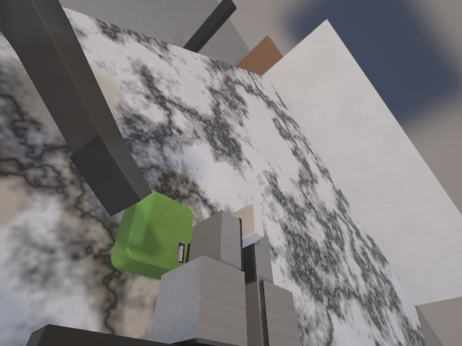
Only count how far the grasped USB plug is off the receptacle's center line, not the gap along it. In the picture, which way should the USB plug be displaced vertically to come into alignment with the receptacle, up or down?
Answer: Up
